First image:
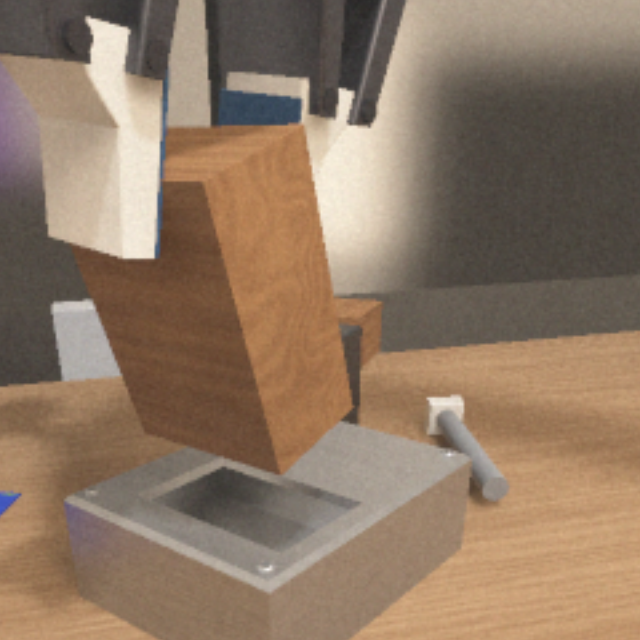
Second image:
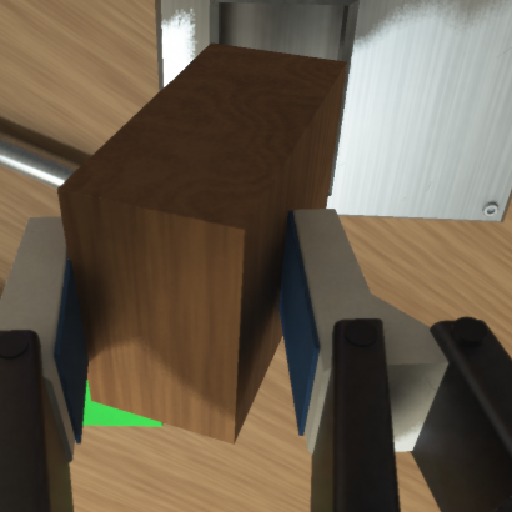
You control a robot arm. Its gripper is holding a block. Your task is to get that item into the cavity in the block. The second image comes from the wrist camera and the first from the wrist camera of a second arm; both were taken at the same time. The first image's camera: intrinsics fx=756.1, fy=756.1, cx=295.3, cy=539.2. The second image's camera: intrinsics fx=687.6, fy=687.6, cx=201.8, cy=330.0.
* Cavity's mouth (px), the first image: (248, 498)
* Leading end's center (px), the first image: (245, 420)
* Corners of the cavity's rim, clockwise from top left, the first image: (147, 494), (223, 460), (352, 503), (280, 547)
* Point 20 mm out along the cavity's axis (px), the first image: (245, 428)
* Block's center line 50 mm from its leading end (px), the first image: (188, 220)
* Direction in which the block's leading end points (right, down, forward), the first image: [0.20, 0.73, 0.65]
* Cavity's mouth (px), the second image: (276, 105)
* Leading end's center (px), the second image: (269, 154)
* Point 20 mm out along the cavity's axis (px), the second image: (276, 144)
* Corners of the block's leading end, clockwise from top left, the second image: (211, 42), (347, 61), (320, 251), (209, 227)
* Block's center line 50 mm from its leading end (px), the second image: (186, 282)
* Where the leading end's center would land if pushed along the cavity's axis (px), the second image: (270, 110)
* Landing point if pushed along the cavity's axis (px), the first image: (249, 501)
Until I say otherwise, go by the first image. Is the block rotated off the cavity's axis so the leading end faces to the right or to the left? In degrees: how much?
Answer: Right, 12 deg
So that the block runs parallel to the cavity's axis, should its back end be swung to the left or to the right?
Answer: Right
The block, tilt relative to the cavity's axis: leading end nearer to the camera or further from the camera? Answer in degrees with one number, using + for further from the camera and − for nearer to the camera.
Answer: 12
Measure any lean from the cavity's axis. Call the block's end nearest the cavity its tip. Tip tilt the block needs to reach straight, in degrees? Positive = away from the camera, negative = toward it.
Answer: -12°
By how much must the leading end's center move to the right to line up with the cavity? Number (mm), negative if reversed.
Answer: -0.1
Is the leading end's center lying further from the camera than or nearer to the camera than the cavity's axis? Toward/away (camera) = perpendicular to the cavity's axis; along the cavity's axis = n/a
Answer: Nearer
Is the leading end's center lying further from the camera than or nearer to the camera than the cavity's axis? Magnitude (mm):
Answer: Nearer, 1.8 mm
